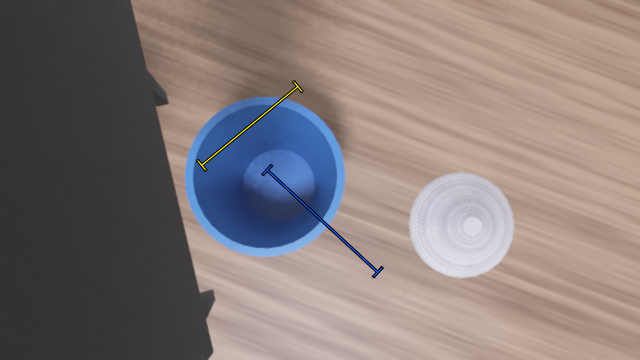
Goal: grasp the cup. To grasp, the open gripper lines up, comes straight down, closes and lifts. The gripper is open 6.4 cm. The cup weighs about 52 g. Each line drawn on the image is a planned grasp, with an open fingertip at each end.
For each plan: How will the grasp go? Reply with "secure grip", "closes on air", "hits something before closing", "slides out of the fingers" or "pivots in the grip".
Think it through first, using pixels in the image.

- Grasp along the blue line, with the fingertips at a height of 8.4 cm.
Open fingertips: (267, 170) and (377, 272)
Way in: clear.
Between the pads: nothing. They close 0.2 cm short of it.
Answer: closes on air
